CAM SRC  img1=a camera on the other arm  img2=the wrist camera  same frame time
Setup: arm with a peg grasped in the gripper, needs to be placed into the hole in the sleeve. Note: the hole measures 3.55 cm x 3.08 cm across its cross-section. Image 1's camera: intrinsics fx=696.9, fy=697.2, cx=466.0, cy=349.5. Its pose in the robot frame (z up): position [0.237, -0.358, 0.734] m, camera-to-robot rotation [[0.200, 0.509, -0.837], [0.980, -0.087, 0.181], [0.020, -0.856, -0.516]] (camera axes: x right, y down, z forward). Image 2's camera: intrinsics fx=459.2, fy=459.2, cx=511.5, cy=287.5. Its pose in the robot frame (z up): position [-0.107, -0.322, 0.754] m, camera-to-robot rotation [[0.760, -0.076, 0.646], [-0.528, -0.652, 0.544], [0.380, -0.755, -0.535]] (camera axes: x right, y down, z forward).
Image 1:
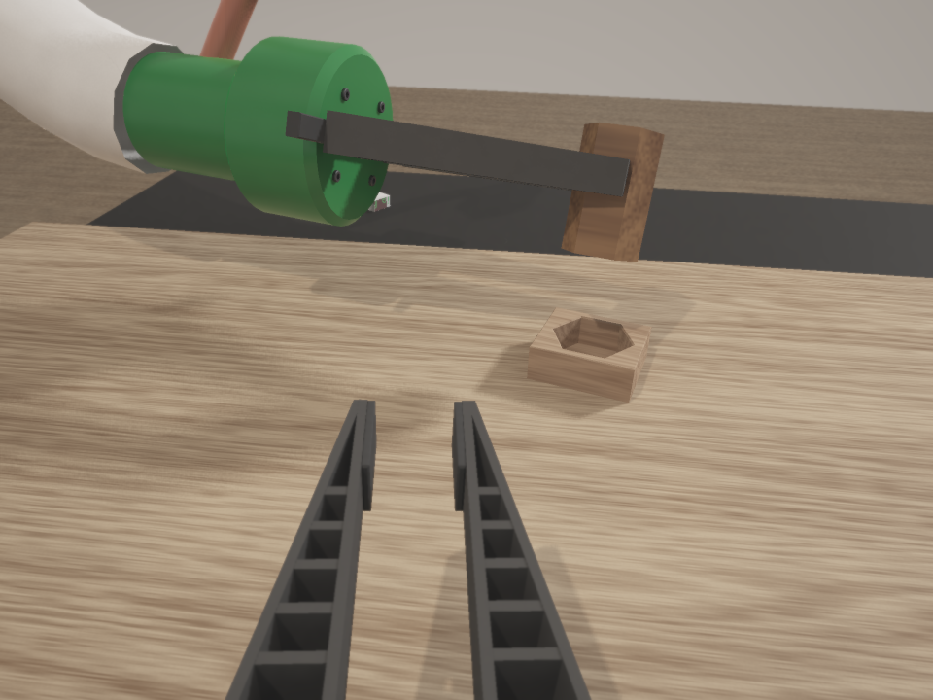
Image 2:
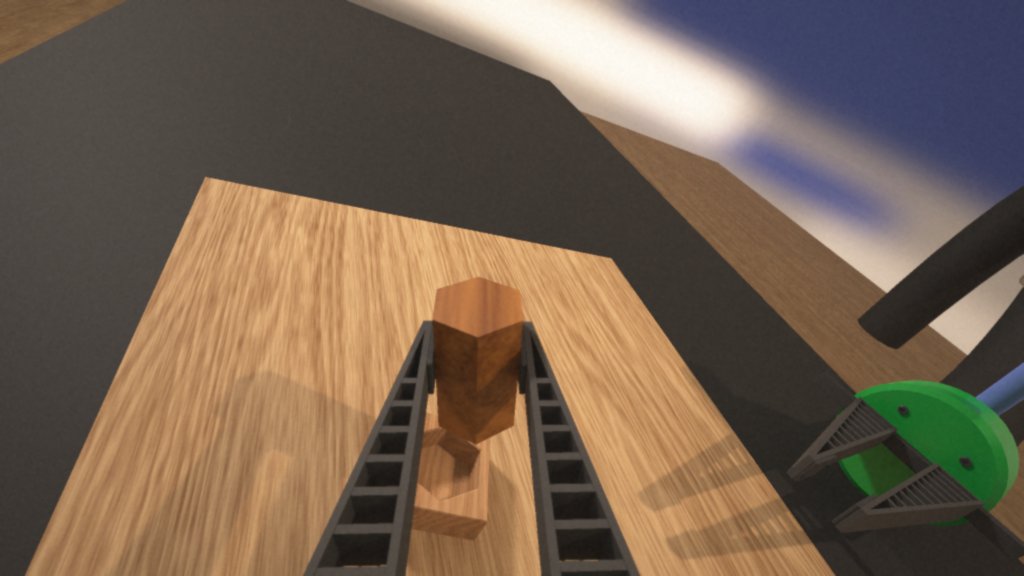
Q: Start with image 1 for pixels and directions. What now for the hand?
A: Swing the peg's rear end 4° to the left and 19° toward the viewer, pivoting on its tip. Turn it 2° clockwise, as seen from its rear end. Move the peg 1.6 mm to the right. Then guide it straight in.
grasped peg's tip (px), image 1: [598, 255]
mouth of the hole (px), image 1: [592, 335]
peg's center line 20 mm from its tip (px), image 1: [608, 205]
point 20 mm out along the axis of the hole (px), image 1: [597, 294]
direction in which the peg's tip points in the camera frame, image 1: [-0.15, 0.96, 0.23]
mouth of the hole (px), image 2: [445, 460]
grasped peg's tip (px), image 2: [476, 409]
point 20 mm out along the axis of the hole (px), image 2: [461, 432]
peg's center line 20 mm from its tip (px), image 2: [477, 370]
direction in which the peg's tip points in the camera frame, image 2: [-0.05, 0.82, 0.57]
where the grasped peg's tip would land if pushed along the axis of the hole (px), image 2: [446, 464]
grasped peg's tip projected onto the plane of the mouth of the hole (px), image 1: [588, 335]
